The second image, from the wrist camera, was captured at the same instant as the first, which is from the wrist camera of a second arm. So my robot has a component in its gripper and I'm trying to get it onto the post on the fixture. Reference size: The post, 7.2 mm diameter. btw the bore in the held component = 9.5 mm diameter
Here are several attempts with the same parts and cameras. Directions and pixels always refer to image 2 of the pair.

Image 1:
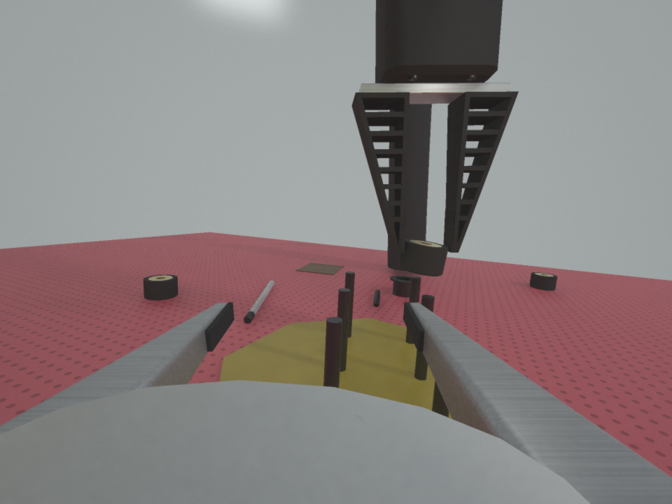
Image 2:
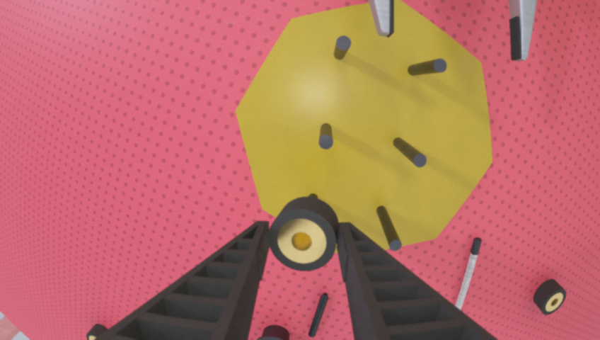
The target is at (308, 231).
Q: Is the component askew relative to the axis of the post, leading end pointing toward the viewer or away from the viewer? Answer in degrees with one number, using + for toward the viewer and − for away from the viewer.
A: -2.4

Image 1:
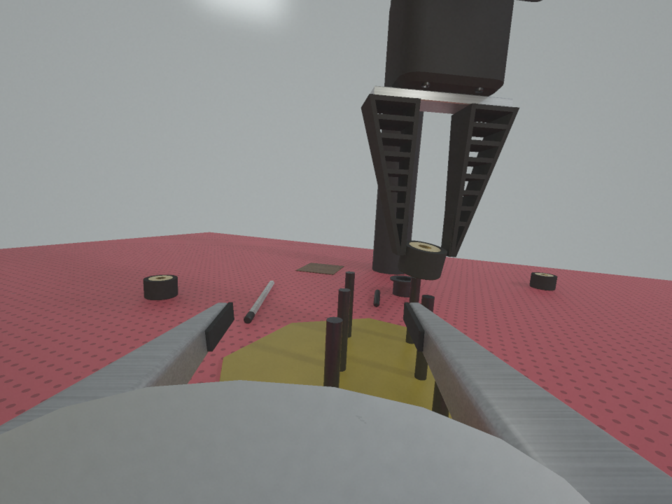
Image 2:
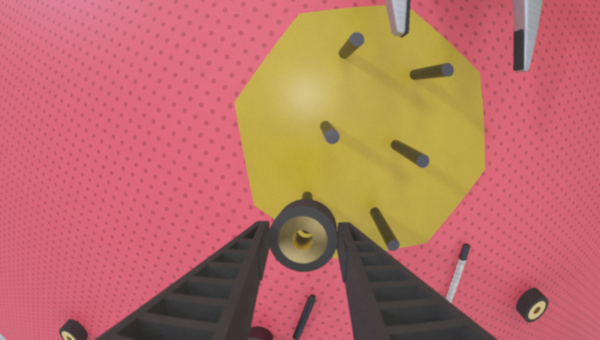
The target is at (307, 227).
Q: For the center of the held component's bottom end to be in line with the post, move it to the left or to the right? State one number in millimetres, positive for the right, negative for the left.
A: 1
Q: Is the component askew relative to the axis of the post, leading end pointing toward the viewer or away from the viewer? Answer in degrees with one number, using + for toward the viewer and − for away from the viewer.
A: -9.1

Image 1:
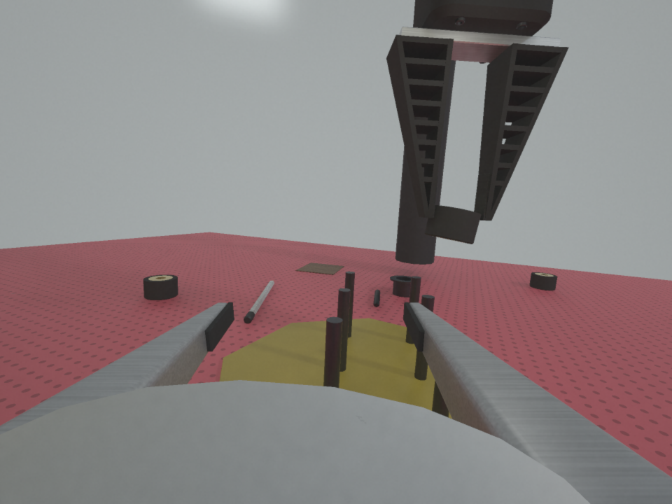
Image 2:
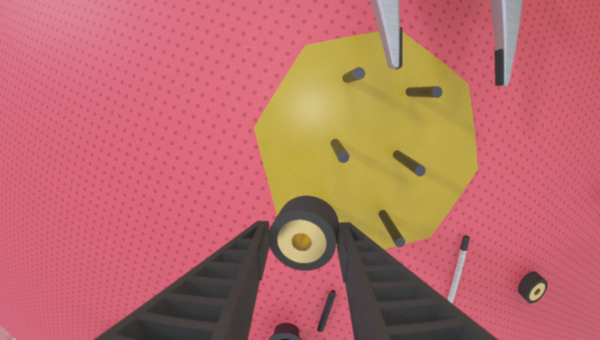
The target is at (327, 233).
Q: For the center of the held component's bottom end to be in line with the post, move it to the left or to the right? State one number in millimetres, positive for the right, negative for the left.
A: 10
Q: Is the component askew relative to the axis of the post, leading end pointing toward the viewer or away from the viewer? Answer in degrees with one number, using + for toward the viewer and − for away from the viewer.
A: 0.9

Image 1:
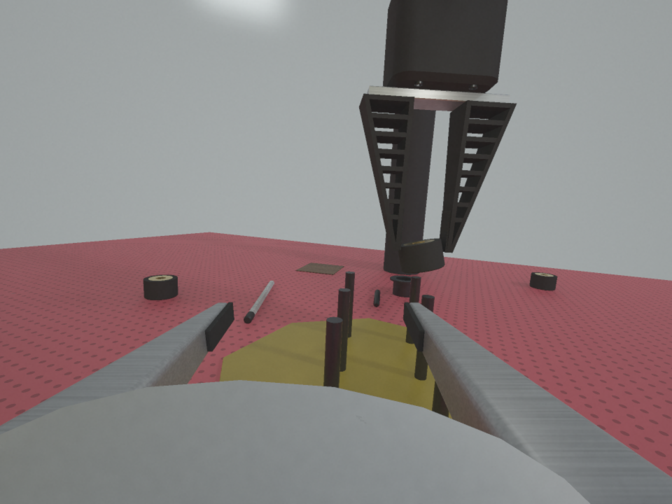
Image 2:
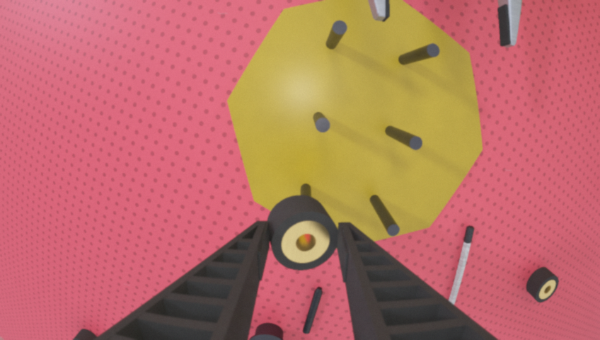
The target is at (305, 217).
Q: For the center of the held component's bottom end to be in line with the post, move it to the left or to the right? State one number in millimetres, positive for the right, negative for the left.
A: 4
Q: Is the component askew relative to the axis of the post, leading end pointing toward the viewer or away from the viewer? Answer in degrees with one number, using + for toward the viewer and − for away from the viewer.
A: 4.0
